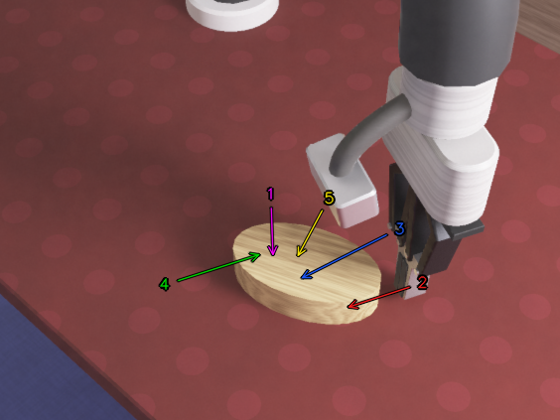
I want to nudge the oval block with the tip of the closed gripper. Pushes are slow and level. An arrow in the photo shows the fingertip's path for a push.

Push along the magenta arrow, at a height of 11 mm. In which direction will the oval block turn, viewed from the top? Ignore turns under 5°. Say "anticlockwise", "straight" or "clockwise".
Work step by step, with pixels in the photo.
The push goes from (271, 207) to (272, 254).
In the photo, it goes mostly down.
The center of mass is at (306, 272).
The push's line passes left of the center of mass.
Pushing down, left of the center of mass, turns it counterclockwise.
Answer: anticlockwise
